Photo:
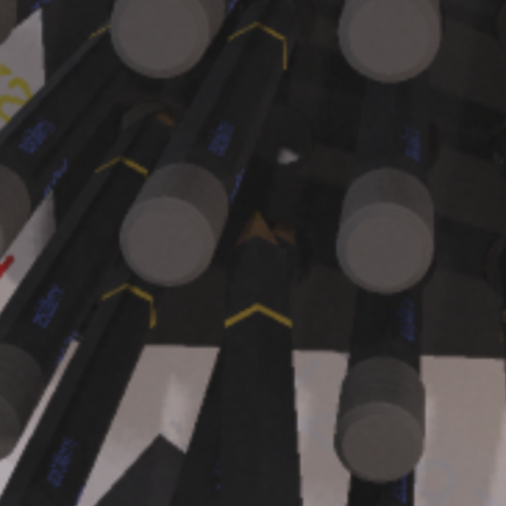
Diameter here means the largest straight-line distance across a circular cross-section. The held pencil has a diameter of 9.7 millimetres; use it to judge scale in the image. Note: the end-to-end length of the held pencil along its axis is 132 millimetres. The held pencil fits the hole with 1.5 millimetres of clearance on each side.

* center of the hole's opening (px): [275, 139]
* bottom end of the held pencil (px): [256, 213]
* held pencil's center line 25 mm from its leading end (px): [257, 272]
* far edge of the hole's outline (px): [264, 171]
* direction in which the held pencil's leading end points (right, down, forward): [0.00, -0.50, 0.87]
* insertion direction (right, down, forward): [0.12, -0.49, 0.86]
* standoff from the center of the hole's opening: 31 mm
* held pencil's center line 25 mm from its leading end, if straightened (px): [236, 272]
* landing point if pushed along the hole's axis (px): [275, 156]
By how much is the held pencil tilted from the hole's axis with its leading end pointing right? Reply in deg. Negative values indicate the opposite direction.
-6
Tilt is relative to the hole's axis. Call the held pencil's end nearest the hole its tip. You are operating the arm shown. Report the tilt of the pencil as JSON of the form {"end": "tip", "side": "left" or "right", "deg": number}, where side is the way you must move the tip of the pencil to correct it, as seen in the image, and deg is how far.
{"end": "tip", "side": "right", "deg": 6}
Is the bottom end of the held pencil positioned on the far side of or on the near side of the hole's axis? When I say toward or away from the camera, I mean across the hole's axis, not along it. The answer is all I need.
far side
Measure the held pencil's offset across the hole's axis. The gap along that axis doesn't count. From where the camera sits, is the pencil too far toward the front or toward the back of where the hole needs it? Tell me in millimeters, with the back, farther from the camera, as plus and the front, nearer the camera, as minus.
+3 mm
